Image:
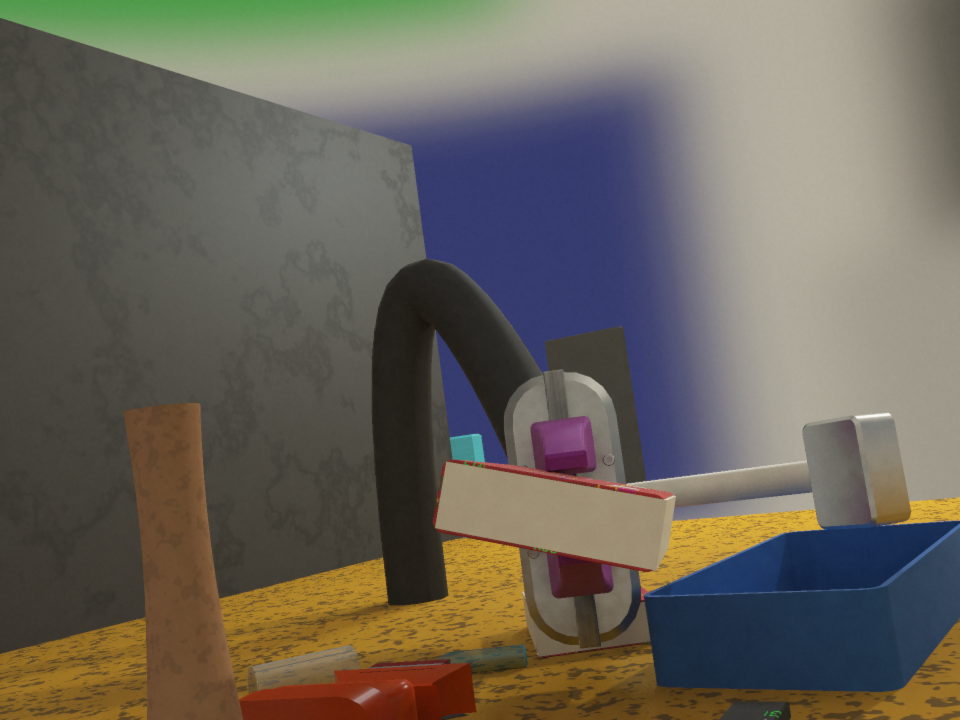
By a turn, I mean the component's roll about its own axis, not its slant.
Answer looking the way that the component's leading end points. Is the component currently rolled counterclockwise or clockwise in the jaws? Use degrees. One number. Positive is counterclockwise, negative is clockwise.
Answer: 17

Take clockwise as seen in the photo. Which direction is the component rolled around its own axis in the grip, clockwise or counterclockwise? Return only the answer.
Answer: clockwise
